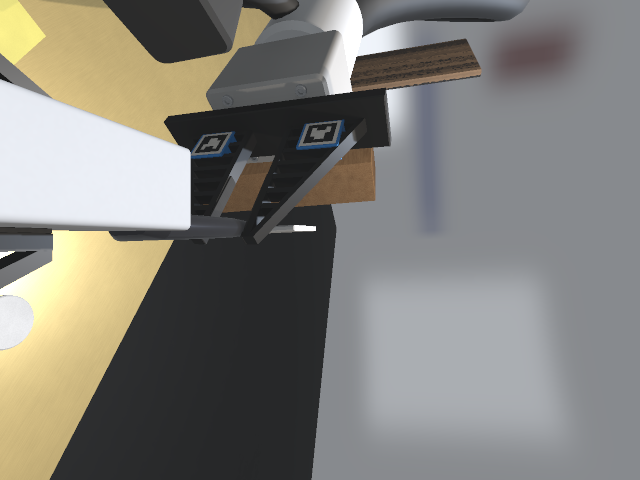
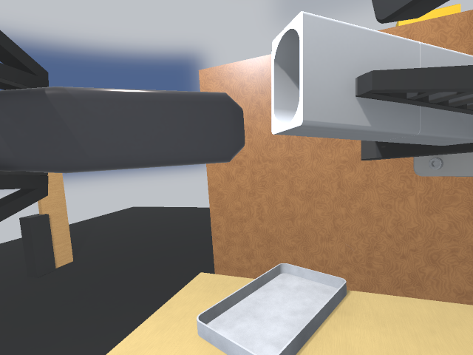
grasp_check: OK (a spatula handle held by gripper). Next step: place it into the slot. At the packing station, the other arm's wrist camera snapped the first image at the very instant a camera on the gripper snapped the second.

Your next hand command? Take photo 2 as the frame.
Tilt the spatula handle's rear end 4.4 degrees up in the image and 2.7 degrees away from the camera, pivoting on its leading end. Roll it 2.2 degrees counterclockwise, as seen from its rear end. Shift the spatula handle 12.7 mm up in the image and 2.2 mm toward the camera. Then guide it straight in.

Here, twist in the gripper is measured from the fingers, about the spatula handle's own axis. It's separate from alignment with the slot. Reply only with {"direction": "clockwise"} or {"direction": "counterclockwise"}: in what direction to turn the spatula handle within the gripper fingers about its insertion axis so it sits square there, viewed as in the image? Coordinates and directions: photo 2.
{"direction": "counterclockwise"}
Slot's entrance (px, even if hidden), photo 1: [134, 192]
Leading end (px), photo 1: [126, 226]
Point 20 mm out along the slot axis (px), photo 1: [201, 202]
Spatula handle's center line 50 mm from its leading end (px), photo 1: [232, 228]
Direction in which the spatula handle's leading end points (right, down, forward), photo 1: [-0.22, 0.02, -0.98]
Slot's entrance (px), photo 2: [285, 78]
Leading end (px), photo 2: [241, 127]
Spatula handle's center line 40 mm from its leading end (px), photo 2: [52, 130]
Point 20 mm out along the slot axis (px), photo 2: [204, 66]
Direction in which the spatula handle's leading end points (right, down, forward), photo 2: [0.93, -0.08, 0.36]
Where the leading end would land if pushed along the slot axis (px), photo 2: [273, 130]
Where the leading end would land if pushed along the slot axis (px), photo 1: [87, 224]
